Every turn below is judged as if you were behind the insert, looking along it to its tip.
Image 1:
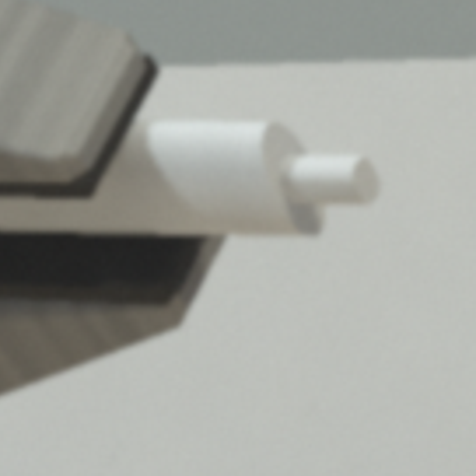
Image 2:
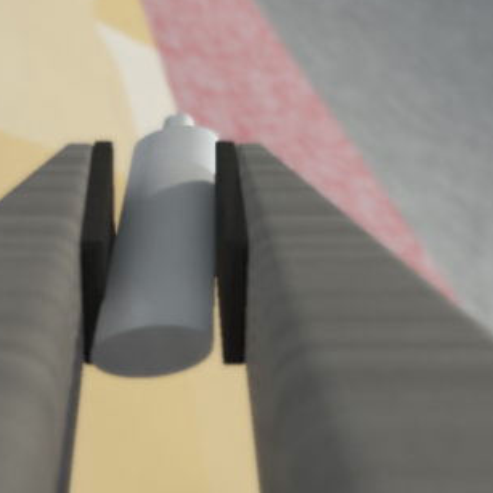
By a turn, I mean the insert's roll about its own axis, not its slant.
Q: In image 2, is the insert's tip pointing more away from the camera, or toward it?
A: Away
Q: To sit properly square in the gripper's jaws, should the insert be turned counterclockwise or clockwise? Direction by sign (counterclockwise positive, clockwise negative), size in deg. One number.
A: -11
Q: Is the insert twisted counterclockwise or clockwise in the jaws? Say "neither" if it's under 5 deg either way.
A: Counterclockwise
